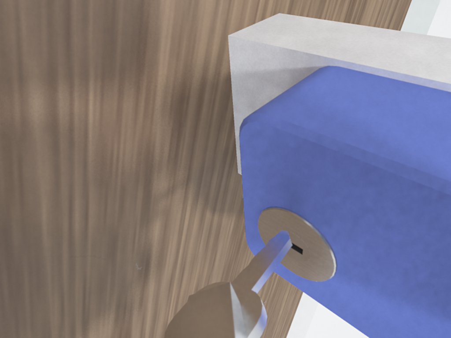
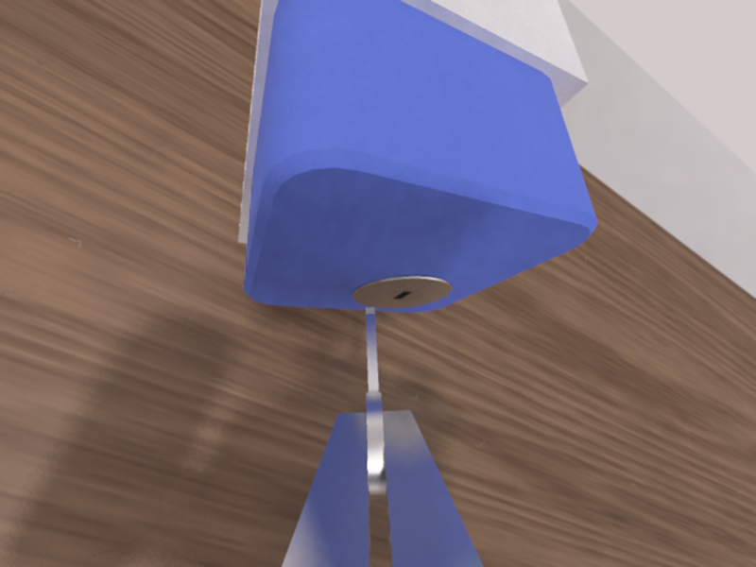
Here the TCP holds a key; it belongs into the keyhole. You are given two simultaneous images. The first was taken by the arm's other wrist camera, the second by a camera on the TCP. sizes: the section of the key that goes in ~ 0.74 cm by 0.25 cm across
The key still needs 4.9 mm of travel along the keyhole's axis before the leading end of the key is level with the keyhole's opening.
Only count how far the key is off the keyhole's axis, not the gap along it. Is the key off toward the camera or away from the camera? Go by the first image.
toward the camera
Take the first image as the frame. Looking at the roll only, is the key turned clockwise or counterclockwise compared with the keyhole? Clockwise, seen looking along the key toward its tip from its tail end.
Counterclockwise
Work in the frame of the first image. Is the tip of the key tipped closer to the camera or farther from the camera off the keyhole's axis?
Farther
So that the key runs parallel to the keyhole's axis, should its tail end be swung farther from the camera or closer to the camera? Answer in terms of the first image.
Farther
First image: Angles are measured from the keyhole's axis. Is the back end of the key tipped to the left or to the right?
right
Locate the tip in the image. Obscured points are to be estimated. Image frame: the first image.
(285, 233)
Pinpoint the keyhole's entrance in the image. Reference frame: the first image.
(292, 246)
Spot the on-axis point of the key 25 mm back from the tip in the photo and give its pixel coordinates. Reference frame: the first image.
(239, 293)
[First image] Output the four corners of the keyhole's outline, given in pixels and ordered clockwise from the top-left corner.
(283, 237), (303, 249), (302, 254), (283, 242)
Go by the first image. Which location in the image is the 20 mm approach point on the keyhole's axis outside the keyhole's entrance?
(256, 287)
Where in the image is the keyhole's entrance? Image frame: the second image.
(402, 295)
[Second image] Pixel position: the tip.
(370, 308)
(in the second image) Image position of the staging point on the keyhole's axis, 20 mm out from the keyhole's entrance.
(408, 360)
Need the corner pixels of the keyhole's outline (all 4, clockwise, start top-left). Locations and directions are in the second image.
(392, 298), (403, 291), (412, 291), (400, 299)
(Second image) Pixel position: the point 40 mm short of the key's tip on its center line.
(376, 463)
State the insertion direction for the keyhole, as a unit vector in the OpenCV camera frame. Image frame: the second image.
[-0.06, -0.94, 0.33]
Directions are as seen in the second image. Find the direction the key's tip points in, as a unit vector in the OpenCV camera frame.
[-0.05, -0.90, 0.44]
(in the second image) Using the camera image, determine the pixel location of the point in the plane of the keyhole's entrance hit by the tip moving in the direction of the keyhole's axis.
(369, 292)
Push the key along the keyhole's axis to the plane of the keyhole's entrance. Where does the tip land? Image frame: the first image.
(294, 224)
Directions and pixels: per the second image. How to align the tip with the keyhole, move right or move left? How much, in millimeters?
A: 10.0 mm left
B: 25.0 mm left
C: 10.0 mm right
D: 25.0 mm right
C
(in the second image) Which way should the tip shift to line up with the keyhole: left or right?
Right
